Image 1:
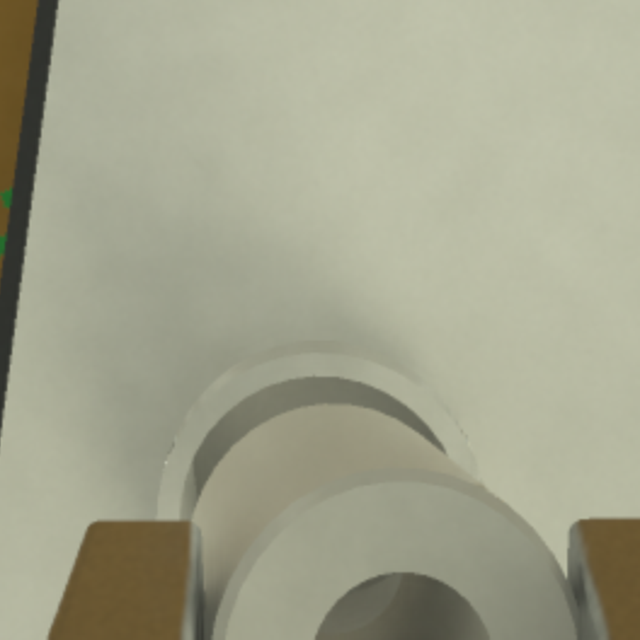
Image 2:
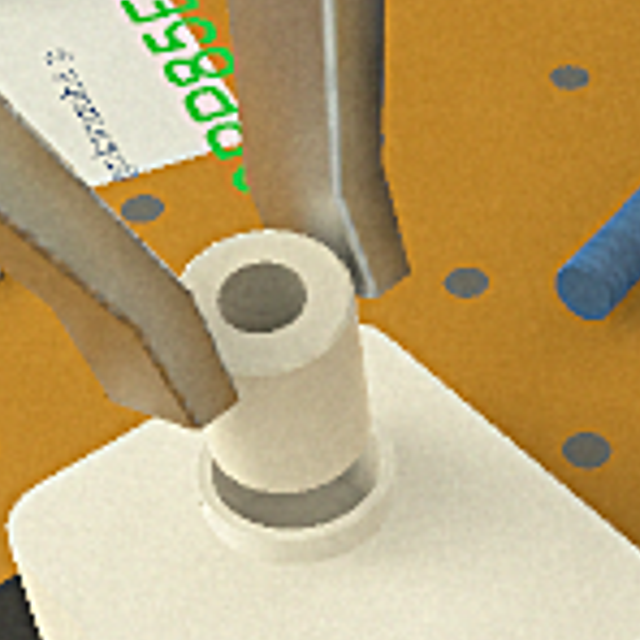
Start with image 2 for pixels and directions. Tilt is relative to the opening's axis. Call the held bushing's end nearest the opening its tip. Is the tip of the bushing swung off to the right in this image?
Yes.

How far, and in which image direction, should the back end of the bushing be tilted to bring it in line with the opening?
2° to the right

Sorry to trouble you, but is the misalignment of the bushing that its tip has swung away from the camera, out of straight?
Yes

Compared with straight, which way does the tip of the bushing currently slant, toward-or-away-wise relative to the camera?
Away from the camera

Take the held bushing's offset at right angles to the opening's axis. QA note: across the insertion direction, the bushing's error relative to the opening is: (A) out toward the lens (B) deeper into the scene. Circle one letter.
A

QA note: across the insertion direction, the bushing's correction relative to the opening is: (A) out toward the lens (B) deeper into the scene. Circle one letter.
B
